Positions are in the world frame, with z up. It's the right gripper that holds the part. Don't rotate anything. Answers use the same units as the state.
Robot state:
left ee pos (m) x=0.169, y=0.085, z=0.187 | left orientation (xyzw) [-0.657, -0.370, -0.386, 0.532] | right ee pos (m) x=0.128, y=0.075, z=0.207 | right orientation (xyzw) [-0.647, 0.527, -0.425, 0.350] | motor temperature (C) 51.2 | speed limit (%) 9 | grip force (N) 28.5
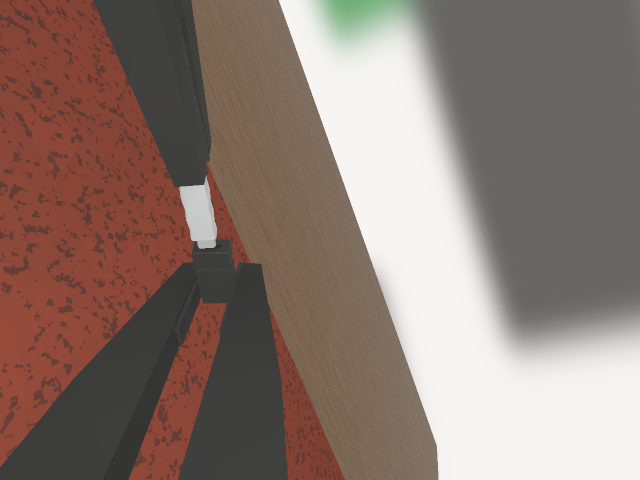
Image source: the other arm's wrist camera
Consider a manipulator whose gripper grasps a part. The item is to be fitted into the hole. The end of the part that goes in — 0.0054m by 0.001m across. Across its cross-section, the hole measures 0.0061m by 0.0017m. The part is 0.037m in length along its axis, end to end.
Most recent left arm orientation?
[-0.657, -0.370, -0.386, 0.532]
